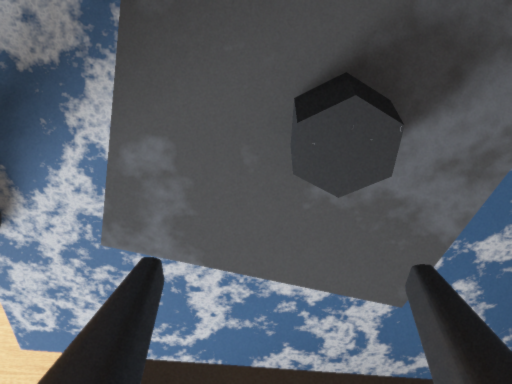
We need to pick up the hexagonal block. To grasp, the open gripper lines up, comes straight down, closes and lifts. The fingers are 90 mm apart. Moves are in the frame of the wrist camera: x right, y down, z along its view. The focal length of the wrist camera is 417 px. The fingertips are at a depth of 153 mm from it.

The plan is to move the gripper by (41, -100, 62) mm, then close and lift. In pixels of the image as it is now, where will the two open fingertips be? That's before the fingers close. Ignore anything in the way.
(269, 53) and (444, 57)

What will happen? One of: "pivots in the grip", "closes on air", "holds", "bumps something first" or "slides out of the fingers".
closes on air
